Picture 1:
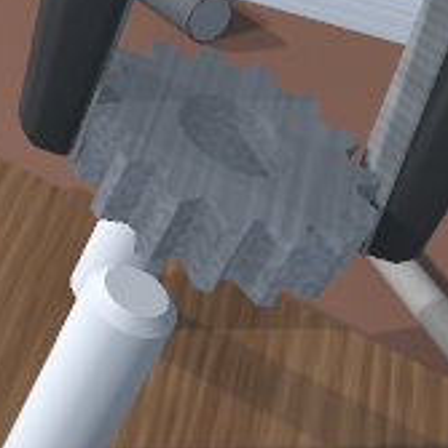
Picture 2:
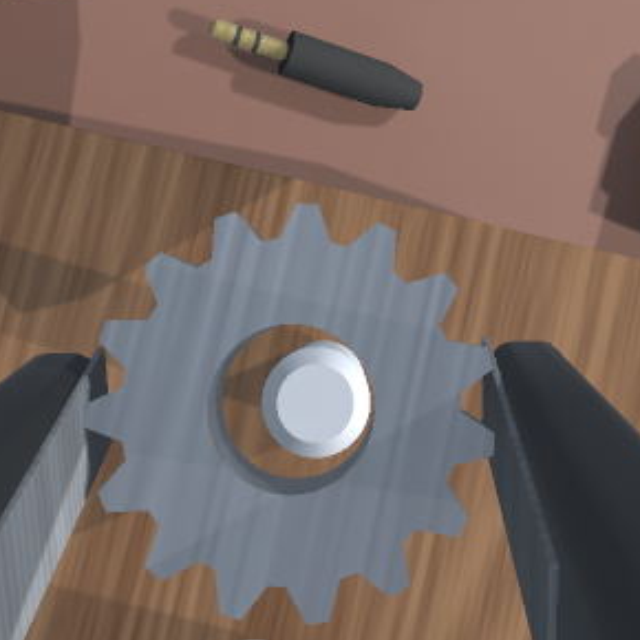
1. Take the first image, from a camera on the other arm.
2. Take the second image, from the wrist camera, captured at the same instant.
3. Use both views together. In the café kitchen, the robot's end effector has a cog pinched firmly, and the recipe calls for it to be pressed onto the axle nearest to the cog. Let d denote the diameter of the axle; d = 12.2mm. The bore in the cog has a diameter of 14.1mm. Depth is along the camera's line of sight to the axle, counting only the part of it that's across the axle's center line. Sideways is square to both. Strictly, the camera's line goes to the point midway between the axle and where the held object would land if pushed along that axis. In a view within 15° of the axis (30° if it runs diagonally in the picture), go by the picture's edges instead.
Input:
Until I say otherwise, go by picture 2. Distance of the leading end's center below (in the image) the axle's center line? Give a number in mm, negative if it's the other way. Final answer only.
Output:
-1.8
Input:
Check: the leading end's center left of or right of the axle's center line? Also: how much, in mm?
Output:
left, 1.1 mm
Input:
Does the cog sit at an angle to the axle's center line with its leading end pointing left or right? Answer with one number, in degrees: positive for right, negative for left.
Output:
1
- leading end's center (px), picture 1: [204, 192]
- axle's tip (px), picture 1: [136, 290]
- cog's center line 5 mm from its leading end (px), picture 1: [220, 162]
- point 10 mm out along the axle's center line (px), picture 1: [164, 237]
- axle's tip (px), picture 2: [315, 403]
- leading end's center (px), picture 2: [297, 399]
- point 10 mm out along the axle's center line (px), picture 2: [312, 410]
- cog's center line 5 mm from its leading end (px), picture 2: [294, 404]
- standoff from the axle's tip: 20.0 mm
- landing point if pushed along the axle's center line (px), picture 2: [305, 386]
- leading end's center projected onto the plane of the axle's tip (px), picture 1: [144, 303]
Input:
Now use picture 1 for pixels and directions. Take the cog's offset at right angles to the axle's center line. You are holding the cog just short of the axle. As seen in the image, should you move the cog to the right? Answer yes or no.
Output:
No
